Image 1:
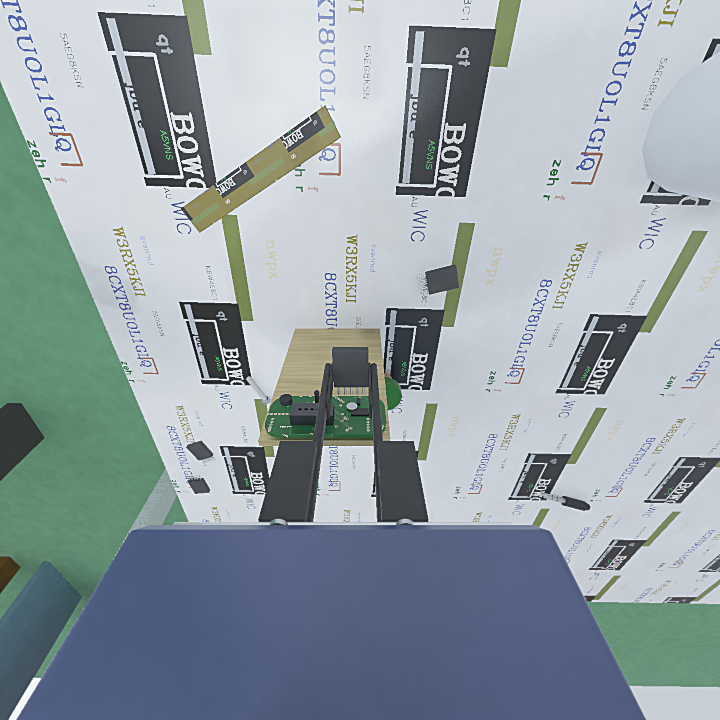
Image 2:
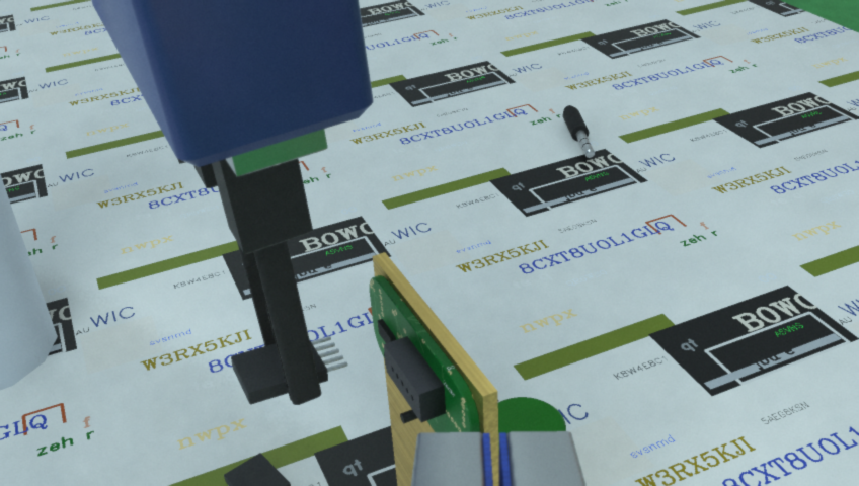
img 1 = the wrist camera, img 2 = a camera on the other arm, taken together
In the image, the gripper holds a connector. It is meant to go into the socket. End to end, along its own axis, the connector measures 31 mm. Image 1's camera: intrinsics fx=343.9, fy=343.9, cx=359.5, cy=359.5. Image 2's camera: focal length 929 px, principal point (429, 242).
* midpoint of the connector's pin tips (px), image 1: (351, 394)
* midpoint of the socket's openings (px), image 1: (312, 409)
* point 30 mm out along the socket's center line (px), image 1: (307, 366)
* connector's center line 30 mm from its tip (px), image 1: (350, 350)
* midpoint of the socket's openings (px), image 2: (402, 382)
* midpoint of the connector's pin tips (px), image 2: (338, 350)
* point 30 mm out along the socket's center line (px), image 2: (305, 418)
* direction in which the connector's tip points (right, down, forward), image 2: [0.90, -0.24, 0.37]
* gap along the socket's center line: 11.0 mm
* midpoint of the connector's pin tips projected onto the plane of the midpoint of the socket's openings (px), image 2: (371, 339)
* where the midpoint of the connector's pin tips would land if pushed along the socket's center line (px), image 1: (351, 408)
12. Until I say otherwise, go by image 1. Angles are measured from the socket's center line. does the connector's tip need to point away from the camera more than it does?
no
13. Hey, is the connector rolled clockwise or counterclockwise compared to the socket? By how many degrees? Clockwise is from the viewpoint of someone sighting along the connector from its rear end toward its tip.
0 degrees
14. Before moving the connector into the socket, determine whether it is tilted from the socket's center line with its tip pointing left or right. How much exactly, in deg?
0 degrees
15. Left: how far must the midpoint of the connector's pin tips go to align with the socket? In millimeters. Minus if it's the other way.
22.9
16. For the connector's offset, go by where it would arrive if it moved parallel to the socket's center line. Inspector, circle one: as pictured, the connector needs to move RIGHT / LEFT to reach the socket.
Left
